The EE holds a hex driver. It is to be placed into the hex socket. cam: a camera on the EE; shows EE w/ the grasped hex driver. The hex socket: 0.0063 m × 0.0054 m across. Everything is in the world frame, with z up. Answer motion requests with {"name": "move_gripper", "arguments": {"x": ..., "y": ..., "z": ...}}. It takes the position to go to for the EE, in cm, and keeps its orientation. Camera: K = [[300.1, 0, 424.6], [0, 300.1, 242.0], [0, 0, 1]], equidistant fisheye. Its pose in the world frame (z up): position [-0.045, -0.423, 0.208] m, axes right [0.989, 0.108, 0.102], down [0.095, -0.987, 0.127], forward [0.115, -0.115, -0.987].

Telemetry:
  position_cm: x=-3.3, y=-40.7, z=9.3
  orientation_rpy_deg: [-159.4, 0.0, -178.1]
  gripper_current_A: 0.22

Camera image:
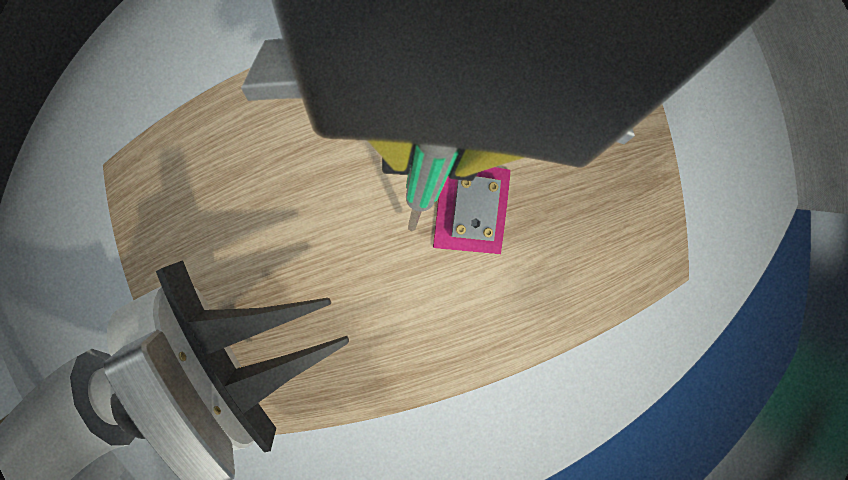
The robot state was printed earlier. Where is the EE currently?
x=-3.3, y=-40.7, z=9.3
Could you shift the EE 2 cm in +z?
{"name": "move_gripper", "arguments": {"x": -3.3, "y": -40.7, "z": 11.3}}
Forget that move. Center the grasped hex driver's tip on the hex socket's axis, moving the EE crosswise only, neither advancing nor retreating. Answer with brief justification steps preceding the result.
Now at x=-3.3, y=-40.7, z=9.3
Move by x=4.3, y=0.7, z=0.0
x: -3.3 + 4.3 = 1.0
y: -40.7 + 0.7 = -40.0
z: 9.3 + 0.0 = 9.3
So: {"name": "move_gripper", "arguments": {"x": 1.0, "y": -40.0, "z": 9.3}}
